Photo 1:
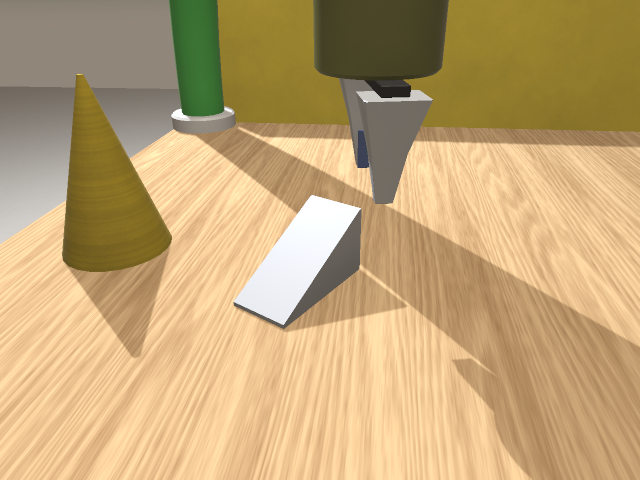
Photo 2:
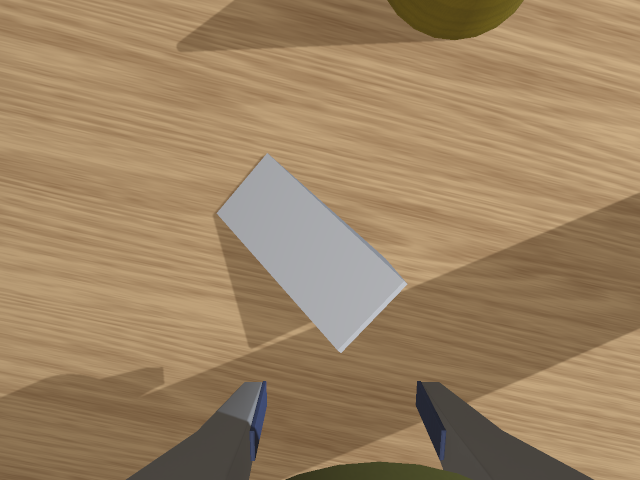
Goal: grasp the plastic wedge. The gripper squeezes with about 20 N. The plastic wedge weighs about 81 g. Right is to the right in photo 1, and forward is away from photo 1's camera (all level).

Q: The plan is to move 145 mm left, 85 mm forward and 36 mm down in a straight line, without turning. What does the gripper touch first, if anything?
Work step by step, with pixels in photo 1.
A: Path of the gripper's tip: (372, 182) to (188, 187)
Height above the table: 66 mm to 30 mm
Nothing is in the way.
Answer: Nothing
